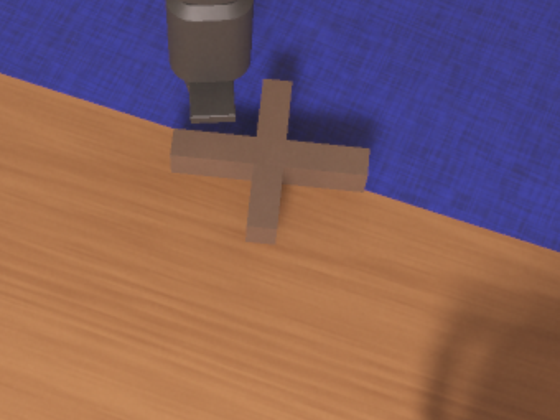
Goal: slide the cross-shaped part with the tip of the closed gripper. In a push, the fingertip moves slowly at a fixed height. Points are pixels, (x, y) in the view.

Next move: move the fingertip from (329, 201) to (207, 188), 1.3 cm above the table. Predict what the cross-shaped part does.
It slides, and turns clockwise by about 45° (seen from above).
